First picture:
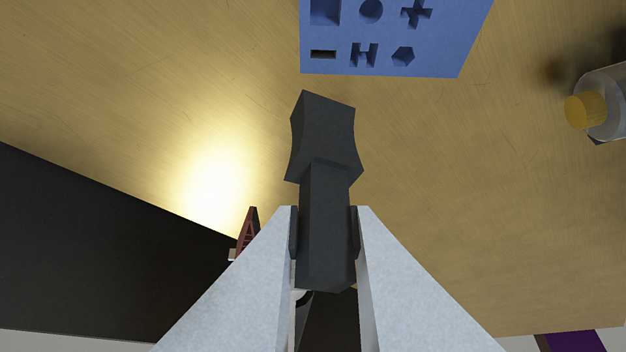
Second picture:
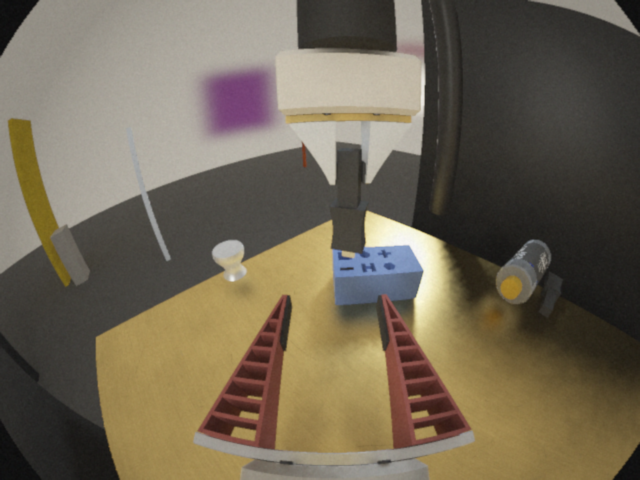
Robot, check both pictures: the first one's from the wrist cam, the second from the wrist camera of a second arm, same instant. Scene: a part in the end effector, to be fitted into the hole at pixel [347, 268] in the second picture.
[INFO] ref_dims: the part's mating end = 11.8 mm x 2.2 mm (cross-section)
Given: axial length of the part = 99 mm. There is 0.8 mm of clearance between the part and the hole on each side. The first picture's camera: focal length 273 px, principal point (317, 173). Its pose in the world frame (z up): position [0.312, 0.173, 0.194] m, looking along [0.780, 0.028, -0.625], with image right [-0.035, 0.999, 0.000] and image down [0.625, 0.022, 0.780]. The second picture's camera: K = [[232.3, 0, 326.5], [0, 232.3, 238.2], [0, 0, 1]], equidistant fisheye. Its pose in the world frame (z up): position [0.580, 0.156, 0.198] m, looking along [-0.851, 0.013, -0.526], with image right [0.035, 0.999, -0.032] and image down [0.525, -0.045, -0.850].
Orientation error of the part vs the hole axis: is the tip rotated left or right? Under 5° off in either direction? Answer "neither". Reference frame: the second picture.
neither

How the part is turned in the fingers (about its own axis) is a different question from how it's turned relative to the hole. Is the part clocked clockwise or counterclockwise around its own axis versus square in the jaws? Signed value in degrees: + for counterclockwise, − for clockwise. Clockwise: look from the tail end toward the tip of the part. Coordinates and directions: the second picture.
-23

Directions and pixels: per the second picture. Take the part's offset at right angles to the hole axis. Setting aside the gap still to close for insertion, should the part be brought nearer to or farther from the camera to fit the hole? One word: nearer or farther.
farther

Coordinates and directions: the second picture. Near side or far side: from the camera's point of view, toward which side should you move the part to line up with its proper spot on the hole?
Far side

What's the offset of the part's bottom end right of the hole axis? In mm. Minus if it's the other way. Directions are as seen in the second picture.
1.1

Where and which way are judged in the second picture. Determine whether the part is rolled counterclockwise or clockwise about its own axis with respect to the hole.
clockwise

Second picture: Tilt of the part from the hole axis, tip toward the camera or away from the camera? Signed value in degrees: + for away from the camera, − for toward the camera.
0
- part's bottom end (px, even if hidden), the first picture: (321, 99)
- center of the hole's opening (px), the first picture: (323, 54)
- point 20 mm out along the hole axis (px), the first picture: (323, 73)
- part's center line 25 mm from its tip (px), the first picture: (322, 130)
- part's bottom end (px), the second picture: (348, 256)
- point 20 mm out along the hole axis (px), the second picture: (347, 253)
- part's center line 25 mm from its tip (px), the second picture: (348, 233)
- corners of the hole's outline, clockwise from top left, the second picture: (340, 267), (353, 267), (353, 269), (340, 270)
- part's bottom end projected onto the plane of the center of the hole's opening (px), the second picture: (347, 276)
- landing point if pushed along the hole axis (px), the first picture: (321, 74)

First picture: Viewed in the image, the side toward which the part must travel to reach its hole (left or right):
Right

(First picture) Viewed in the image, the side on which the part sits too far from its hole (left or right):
Left
